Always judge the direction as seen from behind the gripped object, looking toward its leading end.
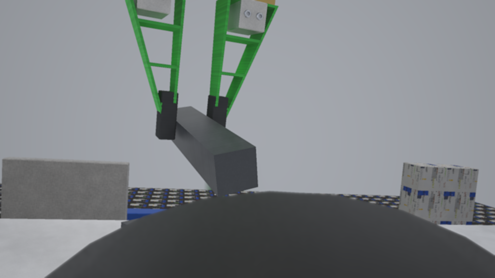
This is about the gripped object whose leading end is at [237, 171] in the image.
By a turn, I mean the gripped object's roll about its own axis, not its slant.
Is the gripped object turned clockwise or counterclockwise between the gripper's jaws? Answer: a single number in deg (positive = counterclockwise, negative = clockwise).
-12
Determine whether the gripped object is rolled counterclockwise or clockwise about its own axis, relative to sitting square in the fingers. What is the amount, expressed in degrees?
Clockwise, 12°
